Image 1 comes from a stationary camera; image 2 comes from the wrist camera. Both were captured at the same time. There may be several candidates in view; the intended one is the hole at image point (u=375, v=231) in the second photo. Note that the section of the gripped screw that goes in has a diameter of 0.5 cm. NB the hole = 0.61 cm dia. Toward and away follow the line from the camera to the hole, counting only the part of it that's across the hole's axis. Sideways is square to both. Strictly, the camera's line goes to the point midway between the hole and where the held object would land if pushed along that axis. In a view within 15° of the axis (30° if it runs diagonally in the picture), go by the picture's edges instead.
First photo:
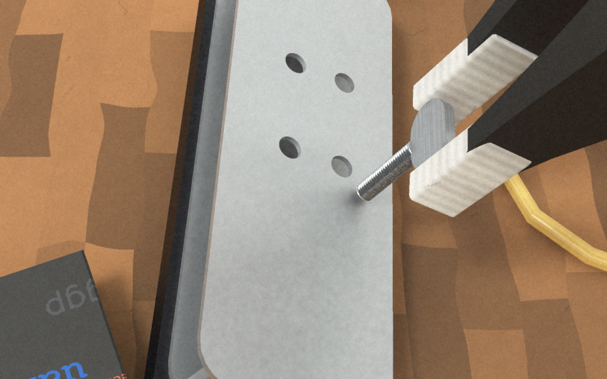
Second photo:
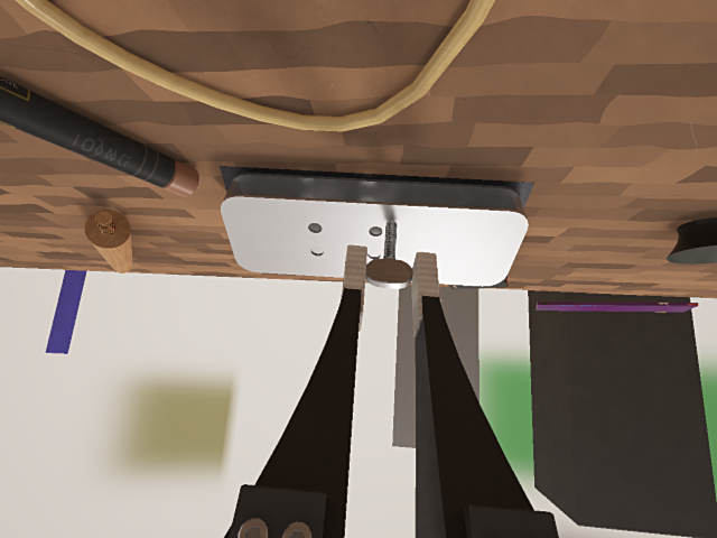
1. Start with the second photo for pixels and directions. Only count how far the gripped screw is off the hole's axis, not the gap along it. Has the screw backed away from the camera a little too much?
No
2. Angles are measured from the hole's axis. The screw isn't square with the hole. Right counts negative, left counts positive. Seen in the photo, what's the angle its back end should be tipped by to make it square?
-2°
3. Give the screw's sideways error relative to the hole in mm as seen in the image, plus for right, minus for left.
+7 mm
